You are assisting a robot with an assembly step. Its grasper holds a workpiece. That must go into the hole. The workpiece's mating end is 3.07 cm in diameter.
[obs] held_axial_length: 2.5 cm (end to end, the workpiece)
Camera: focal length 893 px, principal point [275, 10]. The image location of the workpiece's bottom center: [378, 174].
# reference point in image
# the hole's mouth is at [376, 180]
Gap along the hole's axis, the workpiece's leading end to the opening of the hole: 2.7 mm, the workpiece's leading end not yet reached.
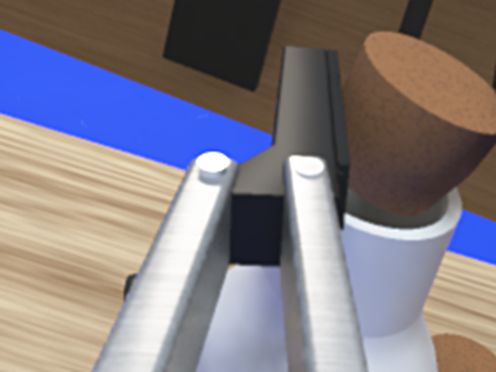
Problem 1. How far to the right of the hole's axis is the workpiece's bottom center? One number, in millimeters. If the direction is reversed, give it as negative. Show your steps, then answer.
Bottom at [378, 174], hole at [376, 180]
Gap along the axis ≈ 2.7 mm
Pushed straight in, it lands at [374, 184]
Its miss has a component of 0.2 px to the left
Scale that way ≈ 4.84 px/mm
Offset = 0.2 / 4.84 = 0.0 mm
Final answer: 0.0
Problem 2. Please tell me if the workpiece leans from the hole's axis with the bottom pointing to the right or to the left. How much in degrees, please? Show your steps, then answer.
Bottom at [378, 174]
20 mm back along its center line: [426, 98]
If it were straight, that would be at [406, 92]
The difference has a component of 20.2 px to the right
At about 5.12 px/mm, that's 20.2 / 5.12 = 3.9 mm
Its top leans asin(3.9 / 20) = 11° that way, so its bottom points to the left
Final answer: 11° left
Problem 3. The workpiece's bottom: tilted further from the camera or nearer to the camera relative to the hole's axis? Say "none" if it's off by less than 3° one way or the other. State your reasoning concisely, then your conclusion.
If it were straight, the workpiece would be seen about 58° from end-on
It's seen about 62° from end-on
Its top leans 62 - 58 = 4° further from the camera, so its bottom points nearer to the camera
Final answer: nearer
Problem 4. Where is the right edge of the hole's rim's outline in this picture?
[448, 207]
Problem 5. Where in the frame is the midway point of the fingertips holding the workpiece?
[413, 82]
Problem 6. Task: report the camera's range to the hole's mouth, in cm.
19.2 cm
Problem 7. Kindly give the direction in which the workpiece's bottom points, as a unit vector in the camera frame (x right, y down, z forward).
[-0.43, 0.82, 0.37]
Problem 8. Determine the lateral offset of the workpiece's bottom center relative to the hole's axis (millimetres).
1.9
